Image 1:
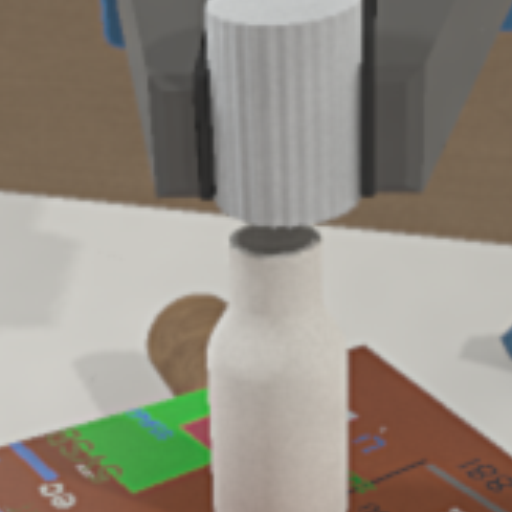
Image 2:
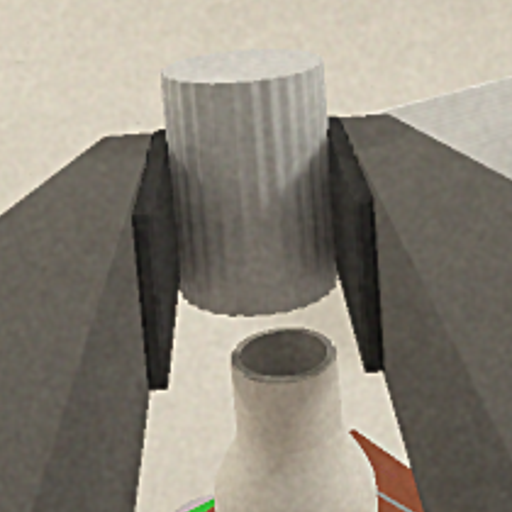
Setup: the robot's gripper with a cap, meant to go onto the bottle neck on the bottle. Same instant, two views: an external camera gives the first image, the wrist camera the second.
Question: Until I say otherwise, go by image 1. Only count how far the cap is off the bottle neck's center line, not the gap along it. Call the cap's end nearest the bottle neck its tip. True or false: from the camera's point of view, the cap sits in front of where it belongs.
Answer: True
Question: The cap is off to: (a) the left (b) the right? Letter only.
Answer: b
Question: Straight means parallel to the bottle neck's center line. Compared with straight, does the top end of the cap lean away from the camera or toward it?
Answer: toward
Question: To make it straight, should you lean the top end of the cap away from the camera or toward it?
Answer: away
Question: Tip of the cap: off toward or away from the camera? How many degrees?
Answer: Away, 2°
